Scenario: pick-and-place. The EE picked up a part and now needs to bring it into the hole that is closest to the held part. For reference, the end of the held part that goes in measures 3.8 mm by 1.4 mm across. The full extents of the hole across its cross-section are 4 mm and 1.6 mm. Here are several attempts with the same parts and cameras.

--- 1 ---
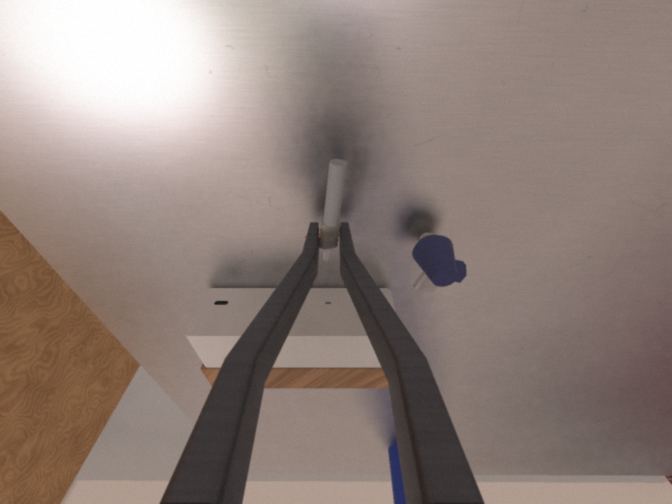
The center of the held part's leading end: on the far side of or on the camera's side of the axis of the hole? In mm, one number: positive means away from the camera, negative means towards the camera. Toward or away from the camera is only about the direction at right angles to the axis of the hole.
-2.2
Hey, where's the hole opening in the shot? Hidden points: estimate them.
[328, 302]
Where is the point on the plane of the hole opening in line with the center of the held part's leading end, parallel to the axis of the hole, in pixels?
[327, 305]
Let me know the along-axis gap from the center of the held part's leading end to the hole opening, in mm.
39.1 mm

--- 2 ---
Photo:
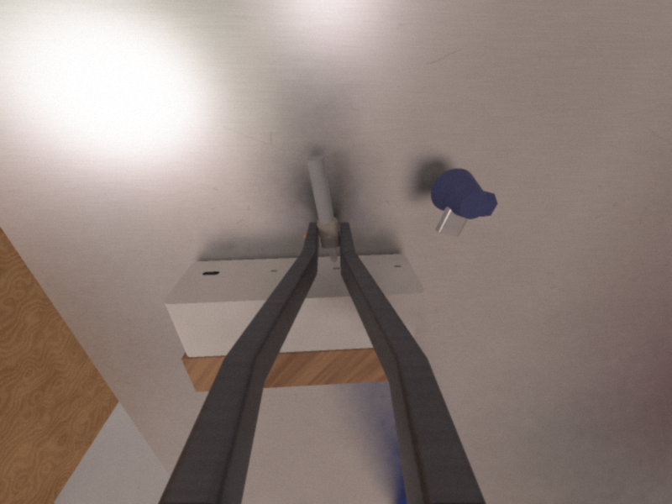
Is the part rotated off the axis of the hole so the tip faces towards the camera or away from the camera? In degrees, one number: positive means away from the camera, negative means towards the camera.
+2
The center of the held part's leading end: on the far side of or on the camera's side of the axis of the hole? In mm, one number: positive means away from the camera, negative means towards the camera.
-2.7
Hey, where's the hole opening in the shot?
[336, 268]
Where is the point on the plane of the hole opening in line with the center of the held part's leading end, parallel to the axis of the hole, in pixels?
[334, 271]
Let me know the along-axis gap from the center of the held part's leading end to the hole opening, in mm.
6.0 mm

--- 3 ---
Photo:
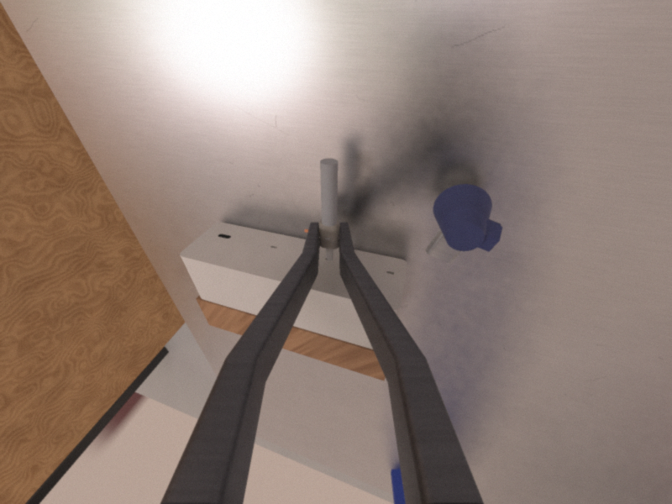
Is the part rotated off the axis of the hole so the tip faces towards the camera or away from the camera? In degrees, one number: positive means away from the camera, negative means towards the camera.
0
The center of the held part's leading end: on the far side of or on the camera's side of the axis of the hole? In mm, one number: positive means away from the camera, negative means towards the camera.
-3.8
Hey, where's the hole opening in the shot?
[328, 259]
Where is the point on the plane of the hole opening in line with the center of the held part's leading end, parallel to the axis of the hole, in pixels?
[329, 263]
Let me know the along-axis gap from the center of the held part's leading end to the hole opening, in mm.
2.1 mm

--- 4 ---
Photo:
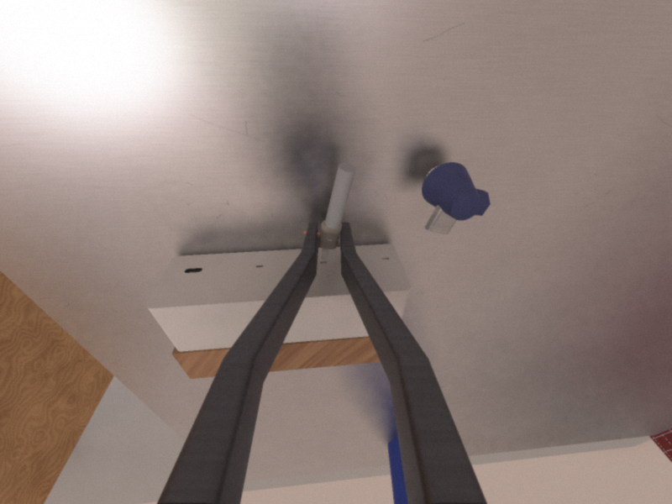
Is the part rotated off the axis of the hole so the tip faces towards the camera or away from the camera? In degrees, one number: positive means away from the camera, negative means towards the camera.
+5
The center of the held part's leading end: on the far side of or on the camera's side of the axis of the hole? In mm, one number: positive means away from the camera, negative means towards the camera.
+1.5
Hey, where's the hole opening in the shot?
[323, 262]
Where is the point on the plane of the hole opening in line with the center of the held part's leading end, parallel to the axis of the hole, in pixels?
[323, 260]
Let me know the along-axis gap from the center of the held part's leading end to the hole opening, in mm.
1.0 mm

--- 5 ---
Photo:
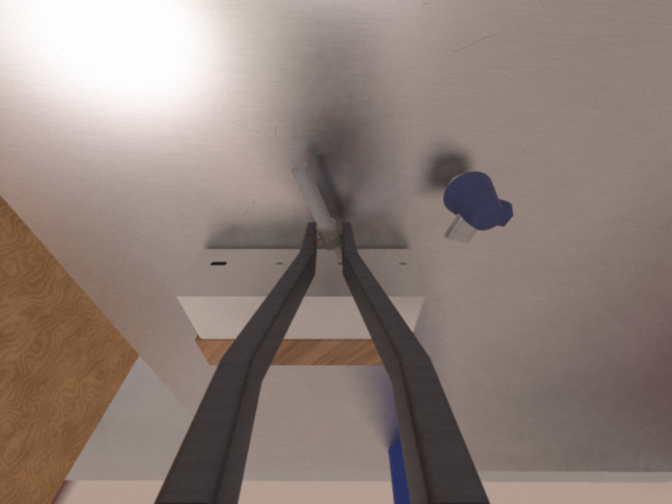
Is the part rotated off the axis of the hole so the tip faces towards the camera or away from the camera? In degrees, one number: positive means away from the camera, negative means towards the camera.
+1
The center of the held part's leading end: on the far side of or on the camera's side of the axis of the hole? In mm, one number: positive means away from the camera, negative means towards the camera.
-1.9
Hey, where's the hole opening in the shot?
[341, 263]
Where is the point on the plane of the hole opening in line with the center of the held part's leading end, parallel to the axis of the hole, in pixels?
[341, 265]
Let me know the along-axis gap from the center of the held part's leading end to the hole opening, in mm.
4.8 mm

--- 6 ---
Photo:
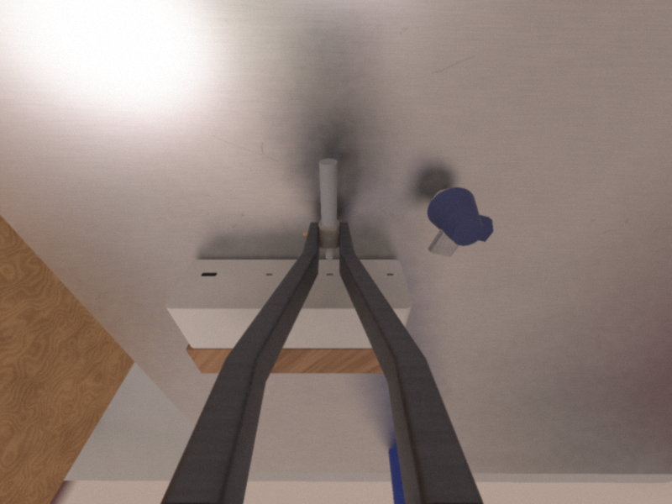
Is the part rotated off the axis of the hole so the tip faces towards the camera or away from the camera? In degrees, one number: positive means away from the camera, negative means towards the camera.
0
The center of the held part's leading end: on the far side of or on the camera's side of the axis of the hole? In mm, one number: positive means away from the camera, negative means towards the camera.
0.0
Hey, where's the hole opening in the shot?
[329, 274]
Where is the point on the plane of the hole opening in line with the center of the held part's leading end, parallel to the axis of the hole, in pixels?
[329, 274]
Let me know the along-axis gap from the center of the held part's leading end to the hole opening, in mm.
10.5 mm

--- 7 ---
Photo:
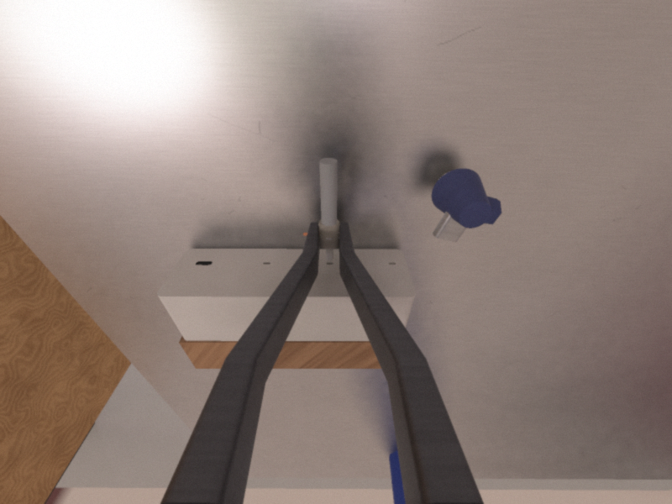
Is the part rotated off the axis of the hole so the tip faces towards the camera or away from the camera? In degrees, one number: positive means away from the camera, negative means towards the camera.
0
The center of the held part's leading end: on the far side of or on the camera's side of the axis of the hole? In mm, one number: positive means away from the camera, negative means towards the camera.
0.0
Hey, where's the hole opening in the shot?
[329, 263]
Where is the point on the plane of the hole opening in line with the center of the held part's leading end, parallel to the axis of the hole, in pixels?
[329, 263]
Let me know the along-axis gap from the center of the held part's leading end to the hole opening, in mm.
1.7 mm

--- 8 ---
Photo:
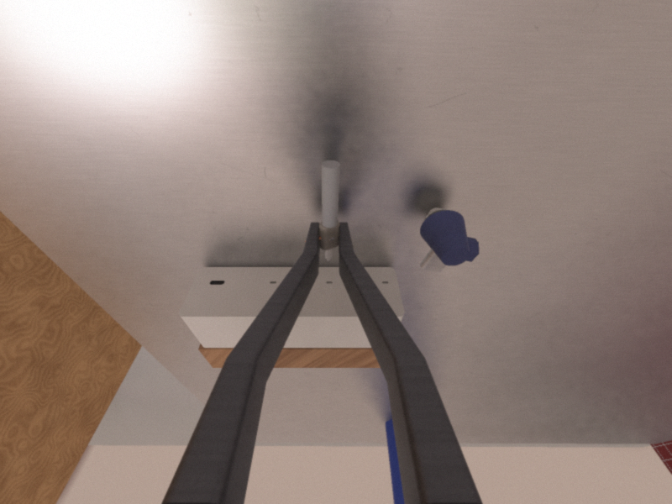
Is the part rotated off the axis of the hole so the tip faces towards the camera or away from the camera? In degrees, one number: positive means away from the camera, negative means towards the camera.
-2
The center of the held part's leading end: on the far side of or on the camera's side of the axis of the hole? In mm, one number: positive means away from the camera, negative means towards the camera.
-2.4
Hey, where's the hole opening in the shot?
[329, 282]
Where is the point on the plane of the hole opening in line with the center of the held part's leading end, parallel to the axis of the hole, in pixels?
[329, 285]
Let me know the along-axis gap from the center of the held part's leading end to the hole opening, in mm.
23.0 mm
